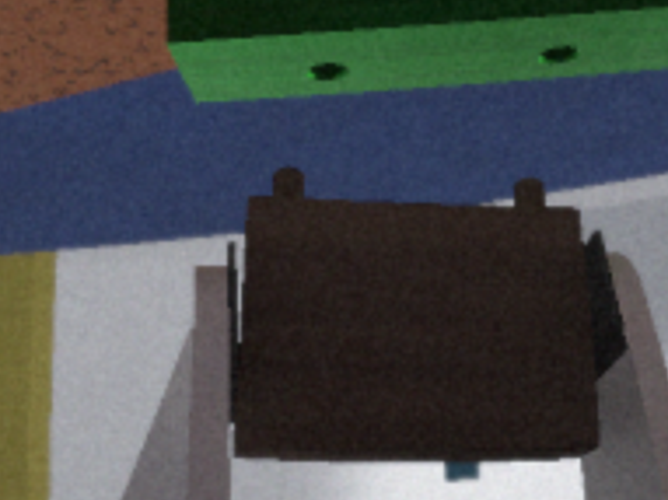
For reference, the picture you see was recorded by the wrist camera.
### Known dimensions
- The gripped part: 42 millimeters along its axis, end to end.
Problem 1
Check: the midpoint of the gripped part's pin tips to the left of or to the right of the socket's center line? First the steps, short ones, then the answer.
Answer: Leading end at [411, 177], socket at [444, 63]
Gap along the axis ≈ 18.0 mm
Pushed straight in, it lands at [402, 68]
Its miss has a component of 42.2 px left
Scale that way ≈ 6.32 px/mm
Offset = 42.2 / 6.32 = 6.7 mm
Answer: left
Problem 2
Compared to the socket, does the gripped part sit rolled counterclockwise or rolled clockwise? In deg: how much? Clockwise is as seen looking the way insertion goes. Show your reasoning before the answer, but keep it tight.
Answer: Across its leading end, its midline runs from [273, 171] to [542, 182]
Matched to the socket, that would run from [274, 181] to [547, 172]
So it's rolled about 9° clockwise
Answer: clockwise, 9°
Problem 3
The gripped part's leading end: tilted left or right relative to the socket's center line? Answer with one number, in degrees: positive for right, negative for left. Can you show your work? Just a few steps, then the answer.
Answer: Leading end at [411, 177]
30 mm back along its center line: [416, 371]
If it were straight, that would be at [423, 376]
The difference has a component of 5.4 px left
At about 7.09 px/mm, that's 5.4 / 7.09 = 0.8 mm
Its back end leans asin(0.8 / 30) = 2° that way, so its leading end points right
Answer: 2
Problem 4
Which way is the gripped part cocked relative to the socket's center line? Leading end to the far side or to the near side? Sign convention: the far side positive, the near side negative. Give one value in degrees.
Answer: 10
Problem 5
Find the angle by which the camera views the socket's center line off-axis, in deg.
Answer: 68°
